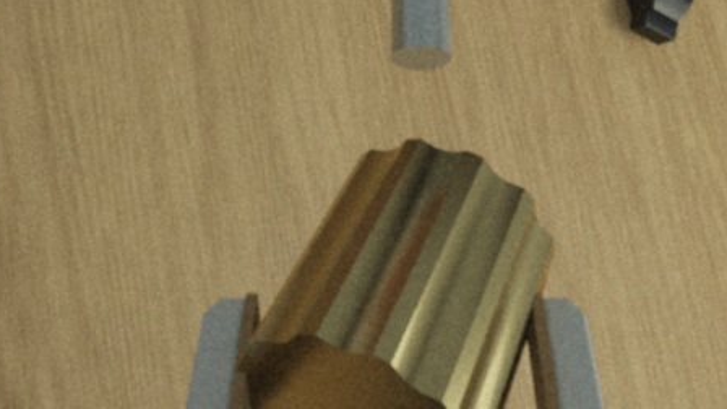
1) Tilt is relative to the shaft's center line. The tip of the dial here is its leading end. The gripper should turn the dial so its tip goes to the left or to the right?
So the tip goes to the left.
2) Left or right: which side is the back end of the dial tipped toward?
Left
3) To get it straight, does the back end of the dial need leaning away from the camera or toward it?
Away from the camera
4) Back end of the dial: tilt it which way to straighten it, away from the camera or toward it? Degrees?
Away from the camera, 28.2°
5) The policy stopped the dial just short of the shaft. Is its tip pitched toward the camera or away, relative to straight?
Its tip is pitched away from the camera.
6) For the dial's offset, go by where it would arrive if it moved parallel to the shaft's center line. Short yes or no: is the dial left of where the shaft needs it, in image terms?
No
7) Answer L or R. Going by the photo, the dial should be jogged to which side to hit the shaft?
L
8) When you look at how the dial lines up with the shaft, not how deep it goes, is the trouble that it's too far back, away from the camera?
Yes
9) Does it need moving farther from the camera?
No.
